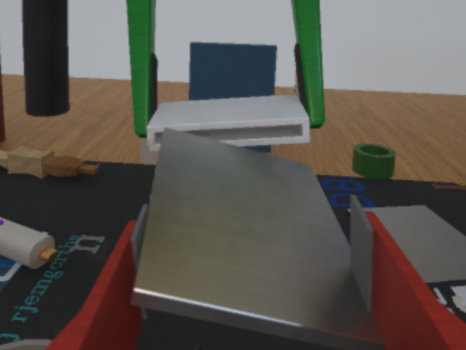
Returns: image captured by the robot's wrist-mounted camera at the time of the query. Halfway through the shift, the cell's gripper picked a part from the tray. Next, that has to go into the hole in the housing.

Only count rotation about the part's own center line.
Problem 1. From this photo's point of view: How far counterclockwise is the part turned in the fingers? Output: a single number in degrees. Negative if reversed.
-21
